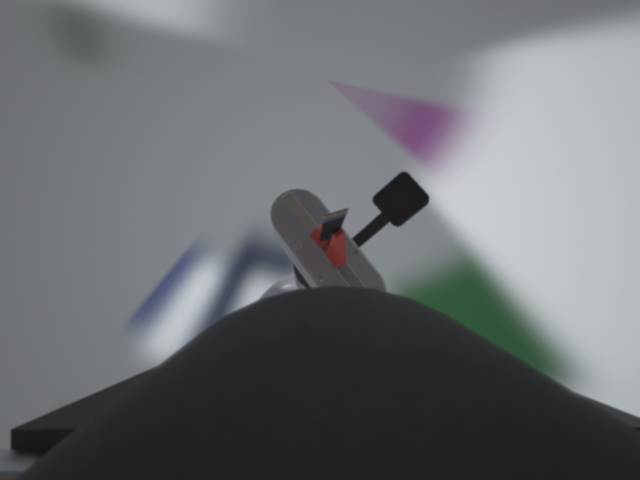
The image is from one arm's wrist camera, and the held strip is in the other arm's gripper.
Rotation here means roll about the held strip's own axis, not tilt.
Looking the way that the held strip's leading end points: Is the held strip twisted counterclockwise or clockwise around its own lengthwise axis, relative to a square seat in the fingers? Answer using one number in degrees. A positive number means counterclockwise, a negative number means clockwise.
17.6

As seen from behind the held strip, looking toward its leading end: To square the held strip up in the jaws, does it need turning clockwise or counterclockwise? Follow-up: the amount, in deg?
clockwise, 17.6°

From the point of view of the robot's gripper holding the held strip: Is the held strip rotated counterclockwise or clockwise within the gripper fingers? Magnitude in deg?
counterclockwise, 17.6°

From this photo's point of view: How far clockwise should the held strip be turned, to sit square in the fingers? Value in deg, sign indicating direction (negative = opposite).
-17.6
